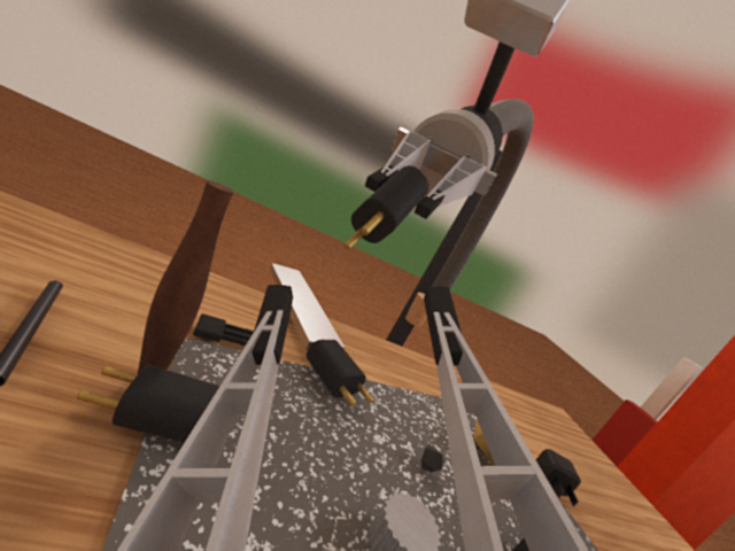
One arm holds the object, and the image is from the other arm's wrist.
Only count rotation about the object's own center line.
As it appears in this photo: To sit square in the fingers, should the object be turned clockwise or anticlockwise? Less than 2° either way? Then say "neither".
Anticlockwise
